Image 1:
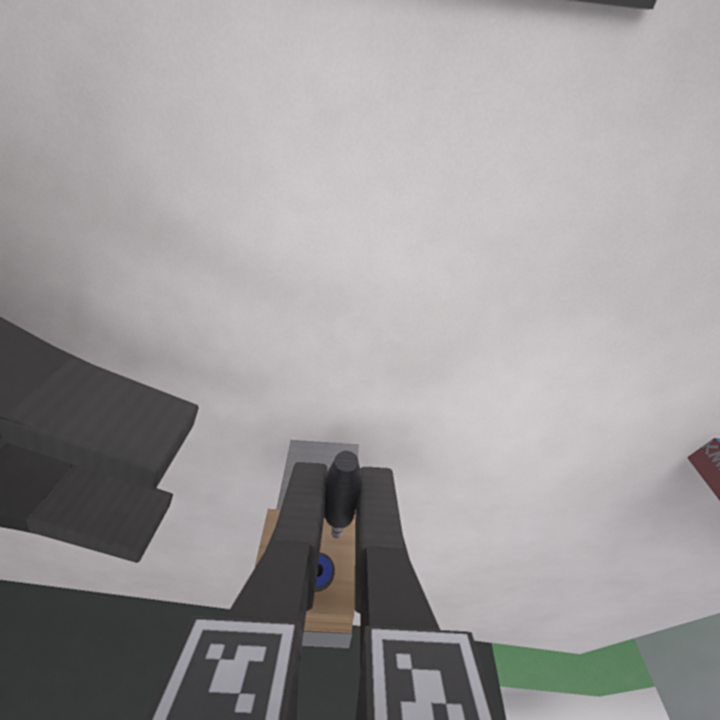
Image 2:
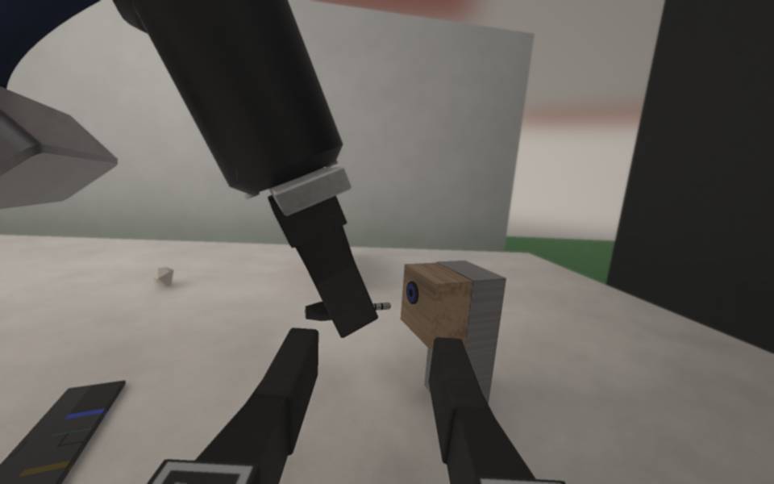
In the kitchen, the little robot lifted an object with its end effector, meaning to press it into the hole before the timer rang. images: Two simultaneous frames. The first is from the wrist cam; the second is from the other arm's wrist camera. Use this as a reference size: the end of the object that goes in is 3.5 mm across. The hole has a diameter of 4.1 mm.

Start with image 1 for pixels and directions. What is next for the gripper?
Move the object 5.7 mm to the left and 7.8 mm toward the viewer. Then slide it straight in.
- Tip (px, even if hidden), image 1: x=336, y=533
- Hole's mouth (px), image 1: x=317, y=570
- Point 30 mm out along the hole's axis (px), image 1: x=316, y=527
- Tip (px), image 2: x=390, y=305
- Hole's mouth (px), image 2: x=410, y=292
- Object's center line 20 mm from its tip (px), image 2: x=351, y=308
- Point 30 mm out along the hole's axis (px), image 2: x=352, y=297
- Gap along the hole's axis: 8.5 mm
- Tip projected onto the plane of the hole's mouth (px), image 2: x=405, y=304
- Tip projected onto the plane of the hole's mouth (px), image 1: x=335, y=544
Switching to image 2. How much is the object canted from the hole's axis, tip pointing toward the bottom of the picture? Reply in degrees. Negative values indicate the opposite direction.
1
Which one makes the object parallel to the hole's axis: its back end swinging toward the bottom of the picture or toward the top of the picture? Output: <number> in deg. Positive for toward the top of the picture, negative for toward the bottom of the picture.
-1
